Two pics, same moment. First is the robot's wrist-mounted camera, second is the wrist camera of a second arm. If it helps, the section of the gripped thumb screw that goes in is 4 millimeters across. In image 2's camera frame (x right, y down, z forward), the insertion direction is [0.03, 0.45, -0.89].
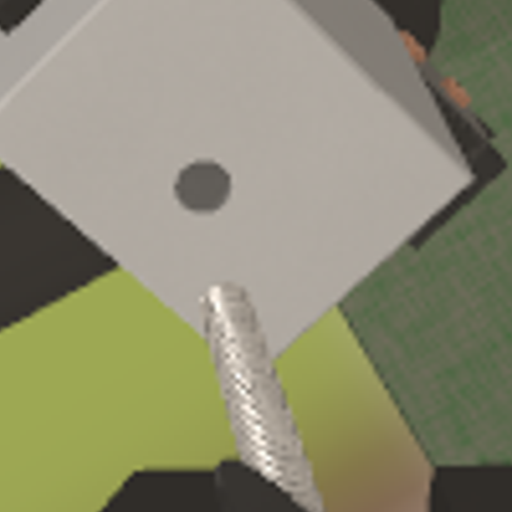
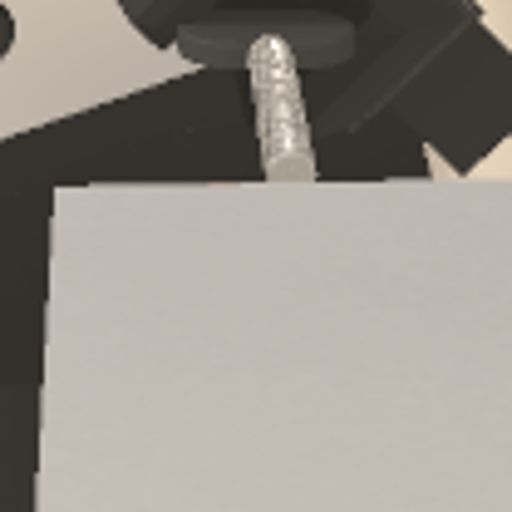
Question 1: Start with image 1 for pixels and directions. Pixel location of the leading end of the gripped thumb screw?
(225, 305)
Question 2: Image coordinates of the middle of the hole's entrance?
(203, 187)
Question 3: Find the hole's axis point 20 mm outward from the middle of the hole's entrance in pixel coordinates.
(221, 288)
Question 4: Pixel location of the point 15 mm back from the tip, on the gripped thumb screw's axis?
(255, 401)
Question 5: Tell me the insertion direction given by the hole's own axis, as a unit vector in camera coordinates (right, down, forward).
[-0.04, -0.45, 0.89]
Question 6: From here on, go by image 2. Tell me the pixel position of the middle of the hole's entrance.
(325, 320)
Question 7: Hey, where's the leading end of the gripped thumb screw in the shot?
(291, 176)
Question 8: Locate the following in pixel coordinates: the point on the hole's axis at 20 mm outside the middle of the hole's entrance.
(296, 192)
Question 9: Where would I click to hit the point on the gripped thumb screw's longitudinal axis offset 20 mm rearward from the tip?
(276, 92)
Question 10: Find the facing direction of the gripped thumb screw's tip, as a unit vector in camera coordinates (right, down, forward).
[0.00, 0.41, -0.91]
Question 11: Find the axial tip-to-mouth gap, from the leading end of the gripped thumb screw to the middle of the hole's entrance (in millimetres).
23.1
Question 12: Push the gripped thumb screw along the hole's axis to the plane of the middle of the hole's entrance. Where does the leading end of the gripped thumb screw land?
(324, 321)
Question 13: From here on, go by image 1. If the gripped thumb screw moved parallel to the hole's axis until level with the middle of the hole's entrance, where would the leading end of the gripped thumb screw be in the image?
(204, 186)
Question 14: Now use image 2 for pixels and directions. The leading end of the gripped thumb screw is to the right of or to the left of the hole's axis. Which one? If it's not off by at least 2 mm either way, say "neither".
neither
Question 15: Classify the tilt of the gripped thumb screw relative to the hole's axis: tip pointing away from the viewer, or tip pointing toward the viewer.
toward
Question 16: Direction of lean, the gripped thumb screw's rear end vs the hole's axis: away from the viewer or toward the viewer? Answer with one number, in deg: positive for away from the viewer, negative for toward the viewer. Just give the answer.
3
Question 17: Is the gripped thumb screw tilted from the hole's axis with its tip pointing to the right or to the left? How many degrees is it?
1° left
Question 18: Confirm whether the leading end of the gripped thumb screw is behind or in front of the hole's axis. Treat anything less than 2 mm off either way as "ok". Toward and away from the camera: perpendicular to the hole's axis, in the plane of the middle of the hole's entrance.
ok
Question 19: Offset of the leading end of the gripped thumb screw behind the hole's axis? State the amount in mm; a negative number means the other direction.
0.1
